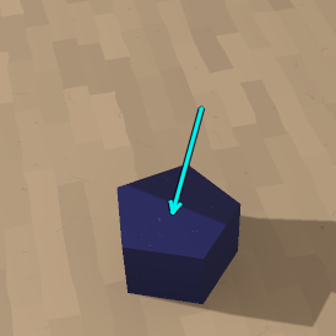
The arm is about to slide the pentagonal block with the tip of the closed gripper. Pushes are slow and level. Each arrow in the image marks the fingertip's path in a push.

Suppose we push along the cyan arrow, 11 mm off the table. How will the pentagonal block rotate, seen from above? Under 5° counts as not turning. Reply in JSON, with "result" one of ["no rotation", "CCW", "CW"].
{"result": "no rotation"}
